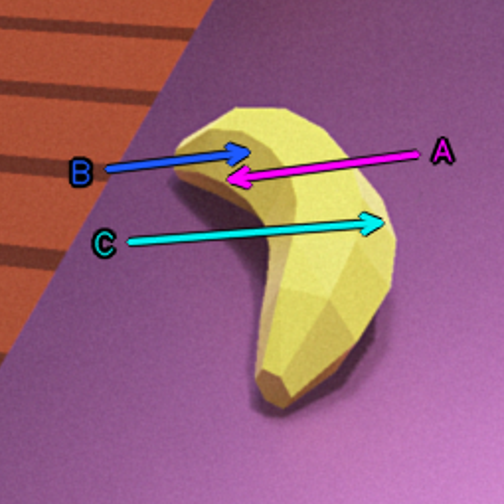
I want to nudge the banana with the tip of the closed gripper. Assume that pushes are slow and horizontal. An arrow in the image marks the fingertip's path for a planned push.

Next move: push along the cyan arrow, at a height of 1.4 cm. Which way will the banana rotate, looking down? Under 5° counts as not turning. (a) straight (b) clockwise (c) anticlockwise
c
